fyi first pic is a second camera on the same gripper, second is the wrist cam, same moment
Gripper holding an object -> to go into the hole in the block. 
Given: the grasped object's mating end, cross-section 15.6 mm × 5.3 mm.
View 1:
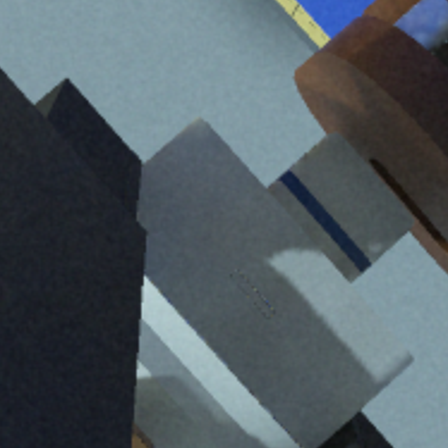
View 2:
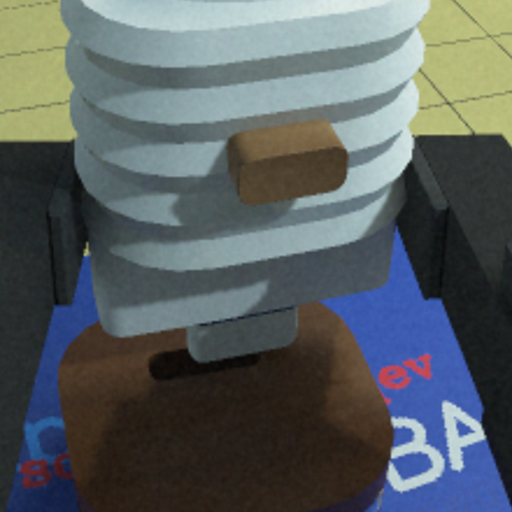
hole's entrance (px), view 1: (412, 206)
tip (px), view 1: (373, 177)
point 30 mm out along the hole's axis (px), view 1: (230, 369)
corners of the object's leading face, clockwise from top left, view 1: (330, 134), (337, 130), (417, 222), (407, 222)
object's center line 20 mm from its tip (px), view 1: (253, 285)
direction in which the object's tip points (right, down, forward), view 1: [0.75, -0.66, 0.04]
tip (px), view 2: (241, 341)
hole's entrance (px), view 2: (203, 359)
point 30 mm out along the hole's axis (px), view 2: (200, 194)
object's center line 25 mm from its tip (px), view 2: (243, 206)
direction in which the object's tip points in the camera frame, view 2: [0.01, 0.85, 0.52]
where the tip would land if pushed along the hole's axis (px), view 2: (241, 347)
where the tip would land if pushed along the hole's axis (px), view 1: (379, 171)
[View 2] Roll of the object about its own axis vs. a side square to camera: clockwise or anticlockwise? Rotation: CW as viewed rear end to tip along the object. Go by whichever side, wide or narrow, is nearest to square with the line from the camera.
anticlockwise
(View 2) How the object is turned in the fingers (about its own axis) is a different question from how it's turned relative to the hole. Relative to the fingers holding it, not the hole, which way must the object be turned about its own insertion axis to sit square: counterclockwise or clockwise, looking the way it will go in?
Clockwise
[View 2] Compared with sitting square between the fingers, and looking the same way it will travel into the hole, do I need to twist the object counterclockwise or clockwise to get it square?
clockwise
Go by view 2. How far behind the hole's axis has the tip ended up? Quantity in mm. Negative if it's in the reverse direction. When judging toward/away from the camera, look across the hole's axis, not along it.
2
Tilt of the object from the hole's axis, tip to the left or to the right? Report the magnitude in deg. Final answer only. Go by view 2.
0°
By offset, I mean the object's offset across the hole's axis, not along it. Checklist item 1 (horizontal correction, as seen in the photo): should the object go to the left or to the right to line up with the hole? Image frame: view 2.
Left
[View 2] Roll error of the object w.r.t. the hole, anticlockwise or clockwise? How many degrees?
1° anticlockwise
